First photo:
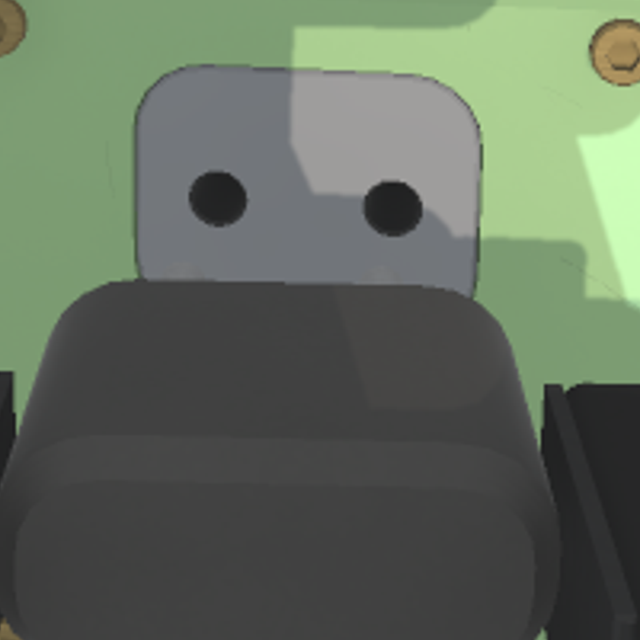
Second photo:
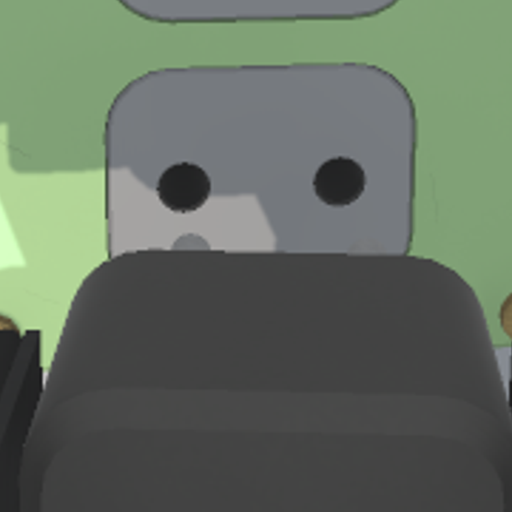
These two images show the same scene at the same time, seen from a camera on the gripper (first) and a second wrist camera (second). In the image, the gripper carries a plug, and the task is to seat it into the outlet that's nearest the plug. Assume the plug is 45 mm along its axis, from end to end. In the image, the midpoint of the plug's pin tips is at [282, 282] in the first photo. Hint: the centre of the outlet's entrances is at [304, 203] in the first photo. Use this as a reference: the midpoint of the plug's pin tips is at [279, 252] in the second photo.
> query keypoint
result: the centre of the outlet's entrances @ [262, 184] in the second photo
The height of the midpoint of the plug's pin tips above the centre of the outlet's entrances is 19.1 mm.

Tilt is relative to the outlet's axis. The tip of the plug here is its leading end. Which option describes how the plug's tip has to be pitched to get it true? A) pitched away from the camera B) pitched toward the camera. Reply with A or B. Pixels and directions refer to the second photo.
B
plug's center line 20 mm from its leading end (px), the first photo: [279, 388]
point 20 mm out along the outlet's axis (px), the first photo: [281, 283]
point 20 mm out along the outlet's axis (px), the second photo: [279, 259]
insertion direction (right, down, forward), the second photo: [-0.12, -0.21, 0.97]
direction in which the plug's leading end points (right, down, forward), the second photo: [0.00, -0.20, 0.98]
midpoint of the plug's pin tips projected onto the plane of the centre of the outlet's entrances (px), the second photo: [262, 182]
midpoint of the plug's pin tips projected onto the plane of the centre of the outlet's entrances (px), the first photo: [304, 206]
